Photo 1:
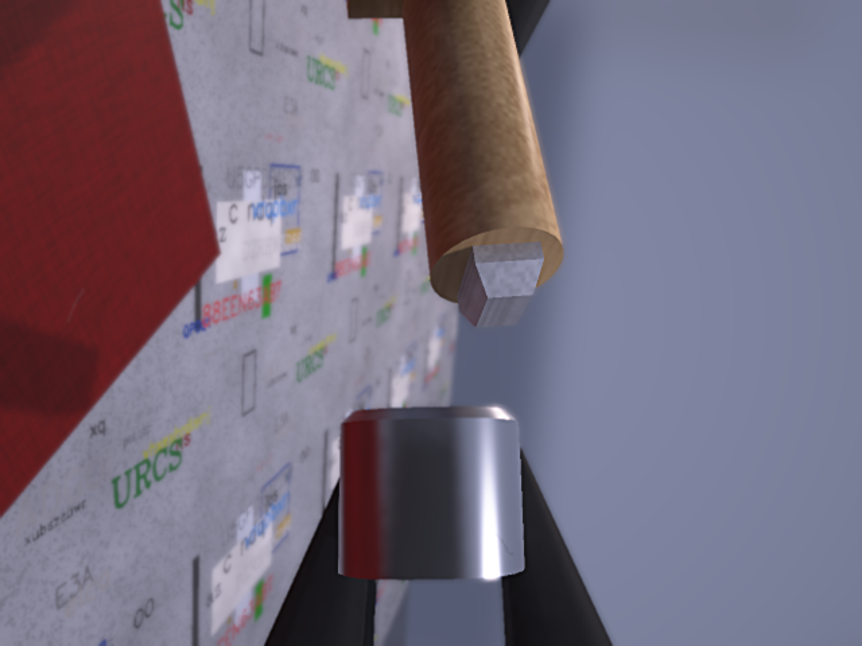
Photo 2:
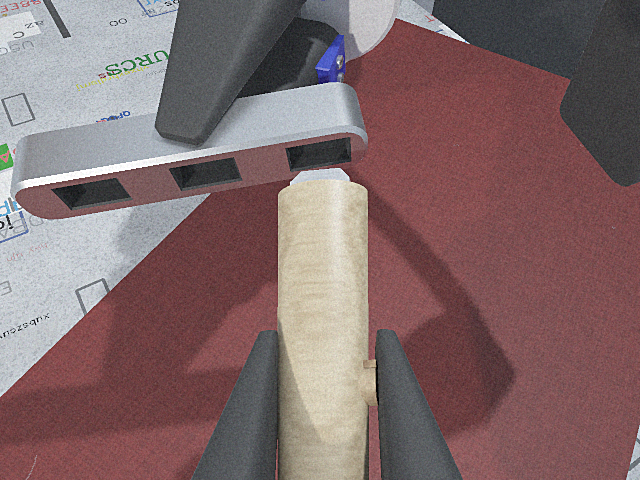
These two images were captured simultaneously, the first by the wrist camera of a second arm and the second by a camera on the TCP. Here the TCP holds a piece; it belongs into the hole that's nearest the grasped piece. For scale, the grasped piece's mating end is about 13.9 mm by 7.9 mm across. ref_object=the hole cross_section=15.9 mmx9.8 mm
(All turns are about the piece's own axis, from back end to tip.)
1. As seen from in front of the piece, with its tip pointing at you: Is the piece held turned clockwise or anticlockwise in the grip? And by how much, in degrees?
9° clockwise
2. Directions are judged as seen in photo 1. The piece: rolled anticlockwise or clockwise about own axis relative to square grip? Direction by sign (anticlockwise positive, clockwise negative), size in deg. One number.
-9
